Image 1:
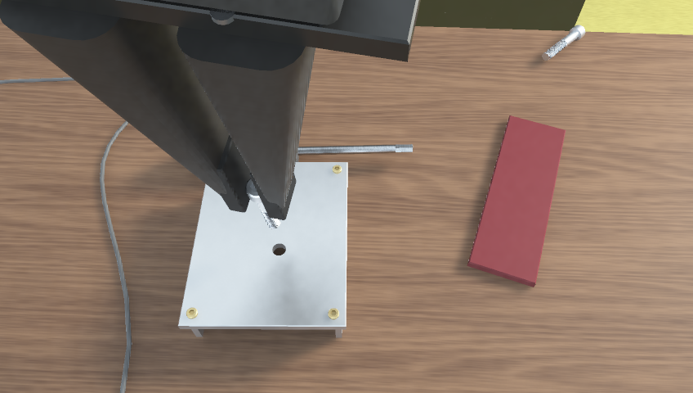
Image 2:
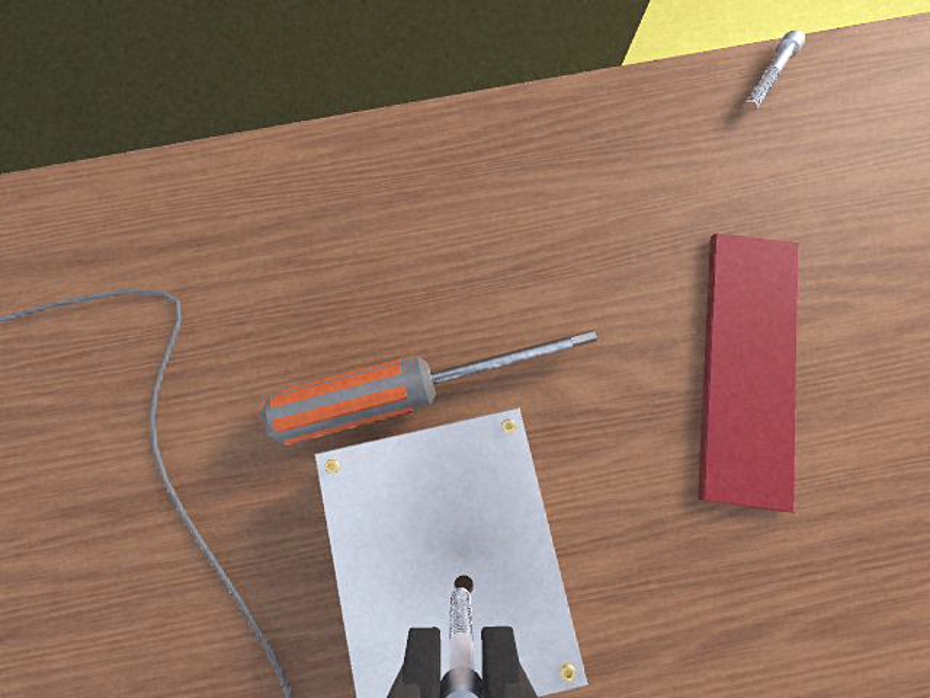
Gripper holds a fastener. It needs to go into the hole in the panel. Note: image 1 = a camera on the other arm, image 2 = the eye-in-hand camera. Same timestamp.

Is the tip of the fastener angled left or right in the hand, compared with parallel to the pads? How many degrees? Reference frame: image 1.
0 degrees
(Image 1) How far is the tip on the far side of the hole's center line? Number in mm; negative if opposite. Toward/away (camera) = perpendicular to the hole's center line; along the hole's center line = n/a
3.0
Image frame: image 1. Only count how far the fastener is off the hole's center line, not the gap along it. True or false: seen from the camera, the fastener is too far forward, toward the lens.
False
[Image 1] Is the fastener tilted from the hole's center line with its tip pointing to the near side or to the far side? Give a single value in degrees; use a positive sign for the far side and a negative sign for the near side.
10
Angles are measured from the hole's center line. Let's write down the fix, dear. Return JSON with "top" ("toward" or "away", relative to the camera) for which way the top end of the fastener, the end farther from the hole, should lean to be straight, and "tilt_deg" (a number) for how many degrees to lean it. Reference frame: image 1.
{"top": "away", "tilt_deg": 10}
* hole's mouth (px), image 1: (279, 249)
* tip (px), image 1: (274, 223)
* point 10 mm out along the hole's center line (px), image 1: (276, 238)
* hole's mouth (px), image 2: (463, 585)
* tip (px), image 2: (460, 597)
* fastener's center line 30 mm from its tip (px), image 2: (461, 673)
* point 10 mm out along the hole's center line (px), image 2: (463, 596)
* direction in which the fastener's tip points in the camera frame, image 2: [0.00, -0.03, 1.00]
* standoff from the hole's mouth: 18.9 mm
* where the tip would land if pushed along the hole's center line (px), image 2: (460, 576)
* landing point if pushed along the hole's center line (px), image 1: (278, 243)
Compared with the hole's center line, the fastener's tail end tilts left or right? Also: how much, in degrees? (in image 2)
0 degrees
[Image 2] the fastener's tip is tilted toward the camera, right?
yes
